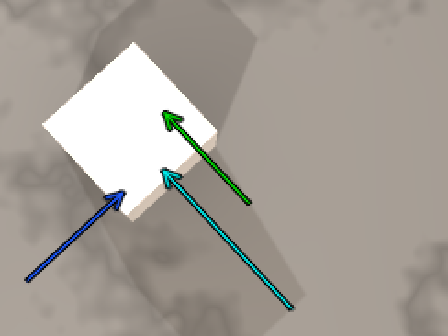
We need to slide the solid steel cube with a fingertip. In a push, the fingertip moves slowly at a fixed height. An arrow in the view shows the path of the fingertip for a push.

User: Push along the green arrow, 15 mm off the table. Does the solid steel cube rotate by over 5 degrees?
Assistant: Yes
